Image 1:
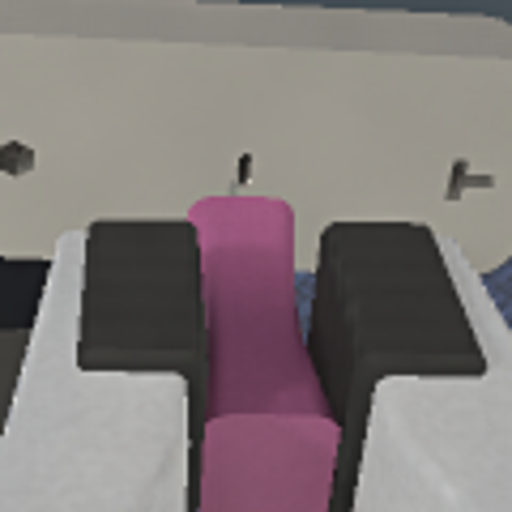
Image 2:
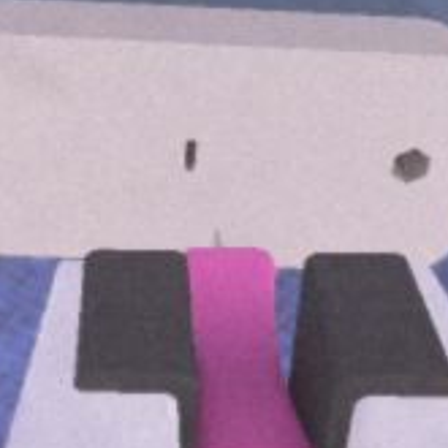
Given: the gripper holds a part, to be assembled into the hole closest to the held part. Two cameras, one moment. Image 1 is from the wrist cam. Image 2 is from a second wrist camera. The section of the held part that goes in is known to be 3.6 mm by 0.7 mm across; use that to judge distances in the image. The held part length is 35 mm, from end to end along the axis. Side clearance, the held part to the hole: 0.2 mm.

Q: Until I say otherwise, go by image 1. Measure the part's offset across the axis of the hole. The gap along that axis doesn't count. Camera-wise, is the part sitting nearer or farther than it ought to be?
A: nearer
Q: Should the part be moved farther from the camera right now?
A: Yes
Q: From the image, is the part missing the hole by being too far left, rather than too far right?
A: Yes
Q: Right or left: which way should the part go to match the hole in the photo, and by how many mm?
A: Right, 2 mm
